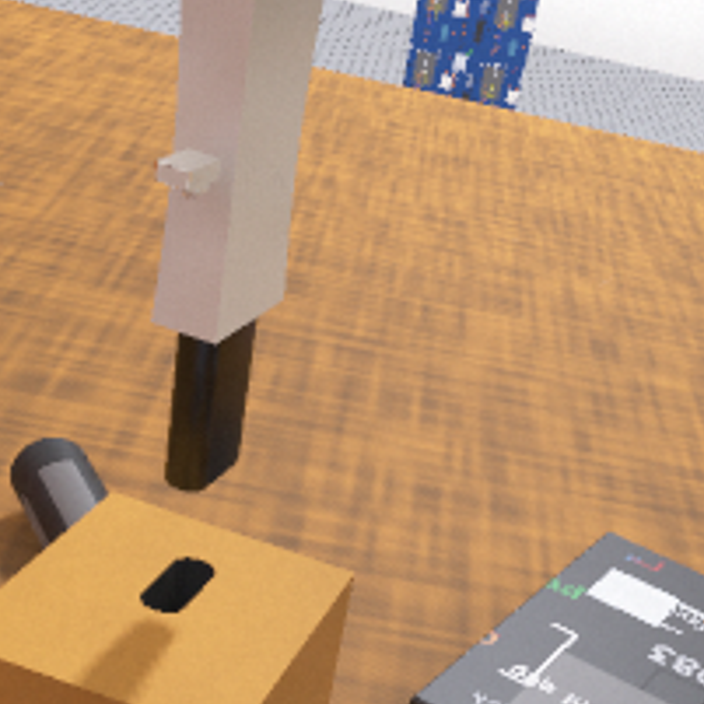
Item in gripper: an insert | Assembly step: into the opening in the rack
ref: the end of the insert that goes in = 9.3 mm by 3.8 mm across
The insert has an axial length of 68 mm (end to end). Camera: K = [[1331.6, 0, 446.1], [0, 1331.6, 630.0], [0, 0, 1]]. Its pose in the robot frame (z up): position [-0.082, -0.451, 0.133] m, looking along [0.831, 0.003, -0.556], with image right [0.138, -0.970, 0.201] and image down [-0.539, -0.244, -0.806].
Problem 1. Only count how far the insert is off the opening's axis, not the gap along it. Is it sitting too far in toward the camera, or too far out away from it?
Too far out away from it

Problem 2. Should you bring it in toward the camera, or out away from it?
In toward the camera

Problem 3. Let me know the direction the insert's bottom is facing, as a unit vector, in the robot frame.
[0.00, 0.00, -1.00]

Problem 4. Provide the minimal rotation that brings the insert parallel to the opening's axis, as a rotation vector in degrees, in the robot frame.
[0, 0, 0]

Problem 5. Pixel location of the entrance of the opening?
(178, 584)

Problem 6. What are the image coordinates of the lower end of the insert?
(202, 469)

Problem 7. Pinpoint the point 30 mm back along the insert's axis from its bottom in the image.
(241, 123)

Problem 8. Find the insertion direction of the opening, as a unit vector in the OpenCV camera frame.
[-0.20, 0.81, 0.56]

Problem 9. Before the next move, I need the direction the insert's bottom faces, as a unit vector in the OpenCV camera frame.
[-0.20, 0.81, 0.56]

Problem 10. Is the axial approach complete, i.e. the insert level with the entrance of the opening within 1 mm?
No

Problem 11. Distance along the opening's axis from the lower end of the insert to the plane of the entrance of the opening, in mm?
11 mm

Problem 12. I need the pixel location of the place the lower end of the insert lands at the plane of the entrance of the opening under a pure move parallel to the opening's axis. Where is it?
(190, 570)
